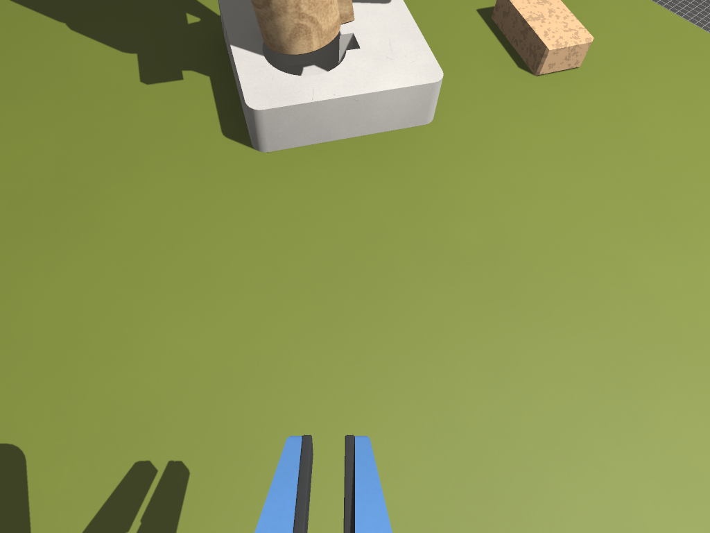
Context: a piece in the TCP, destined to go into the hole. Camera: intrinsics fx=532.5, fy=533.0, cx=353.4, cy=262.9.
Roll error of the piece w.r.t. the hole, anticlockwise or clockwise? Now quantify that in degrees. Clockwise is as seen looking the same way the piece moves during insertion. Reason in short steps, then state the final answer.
Across its leading end, its midline runs from (260, 43) to (343, 19)
Matched to the hole, that would run from (260, 43) to (343, 19)
So it's rolled about 0°
Answer: 0 deg
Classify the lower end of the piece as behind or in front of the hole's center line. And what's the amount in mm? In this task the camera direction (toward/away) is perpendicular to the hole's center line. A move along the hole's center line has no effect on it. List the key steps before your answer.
Leading end at (302, 31), hole at (304, 47)
Gap along the axis ≈ 4.4 mm
Pushed straight in, it lands at (302, 40)
Its miss has a component of 7.1 px away from the viewer
Scale that way ≈ 1.51 px/mm
Offset = 7.1 / 1.51 = 4.7 mm
Answer: behind, 4.7 mm
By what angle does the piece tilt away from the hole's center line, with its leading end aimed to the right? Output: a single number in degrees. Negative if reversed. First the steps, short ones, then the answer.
Leading end at (302, 31)
10 mm back along its center line: (296, 9)
If it were straight, that would be at (301, 9)
The difference has a component of 4.3 px to the left
At about 2.5 px/mm, that's 4.3 / 2.5 = 1.7 mm
Its upper end leans asin(1.7 / 10) = 10° that way, so its leading end points to the right
Answer: 10
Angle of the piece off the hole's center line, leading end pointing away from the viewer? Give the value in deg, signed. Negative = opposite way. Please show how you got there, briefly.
Leading end at (302, 31)
10 mm back along its center line: (296, 9)
If it were straight, that would be at (301, 9)
The difference has a component of 0.3 px away from the viewer
At about 1.5 px/mm, that's 0.3 / 1.5 = 0.2 mm
Its upper end leans asin(0.2 / 10) = 1° that way, so its leading end points toward the viewer
Answer: -1
